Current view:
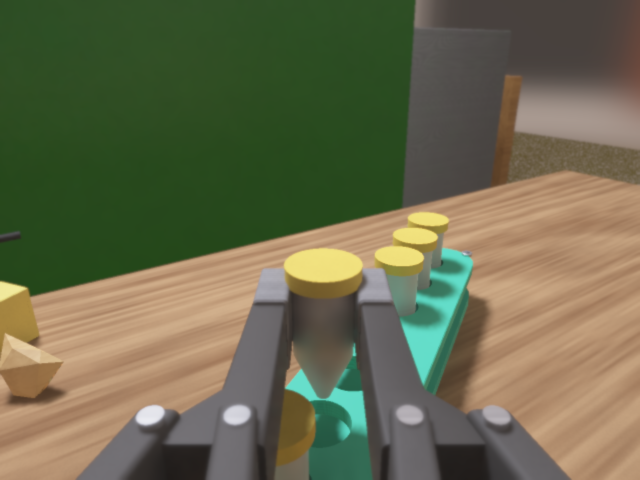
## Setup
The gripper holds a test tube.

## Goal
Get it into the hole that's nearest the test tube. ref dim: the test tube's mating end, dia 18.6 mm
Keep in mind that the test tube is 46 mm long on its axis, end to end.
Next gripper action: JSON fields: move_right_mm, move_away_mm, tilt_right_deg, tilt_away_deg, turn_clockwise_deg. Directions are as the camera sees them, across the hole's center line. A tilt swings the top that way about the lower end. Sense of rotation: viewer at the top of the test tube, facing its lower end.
{"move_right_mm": -1.2, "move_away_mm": -0.5, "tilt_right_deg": 0, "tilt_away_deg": 0, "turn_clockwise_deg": 0}
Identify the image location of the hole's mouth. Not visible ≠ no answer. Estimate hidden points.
(319, 422)
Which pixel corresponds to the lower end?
(323, 394)
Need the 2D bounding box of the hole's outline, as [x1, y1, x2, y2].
[287, 399, 352, 447]
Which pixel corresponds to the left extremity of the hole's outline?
(287, 422)
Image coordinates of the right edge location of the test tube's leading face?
(330, 394)
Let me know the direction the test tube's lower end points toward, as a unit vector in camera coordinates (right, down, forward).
[0.00, 0.93, 0.37]
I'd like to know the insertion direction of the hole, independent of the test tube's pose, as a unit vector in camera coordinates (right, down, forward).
[0.00, 0.93, 0.37]
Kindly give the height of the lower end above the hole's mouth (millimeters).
11 mm
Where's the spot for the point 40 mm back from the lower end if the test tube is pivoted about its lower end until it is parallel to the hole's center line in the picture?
(323, 282)
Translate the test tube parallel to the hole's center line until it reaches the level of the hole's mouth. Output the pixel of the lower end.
(323, 421)
